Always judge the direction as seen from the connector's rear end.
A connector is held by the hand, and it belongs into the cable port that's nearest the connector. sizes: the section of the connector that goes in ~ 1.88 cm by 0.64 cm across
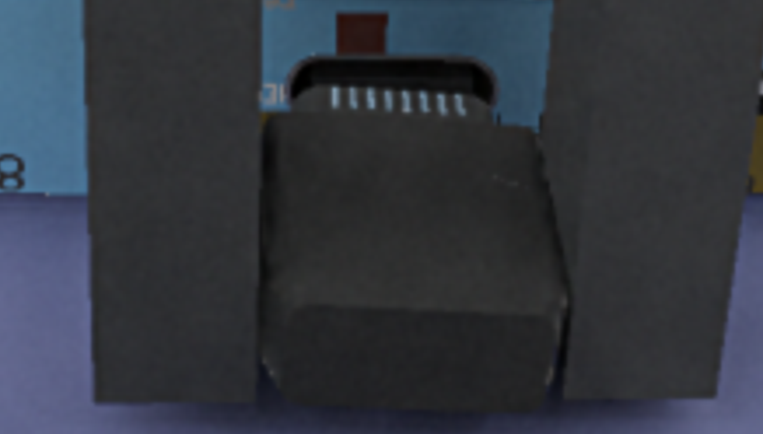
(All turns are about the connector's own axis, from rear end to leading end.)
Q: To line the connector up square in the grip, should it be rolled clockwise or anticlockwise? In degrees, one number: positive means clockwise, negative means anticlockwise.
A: -3
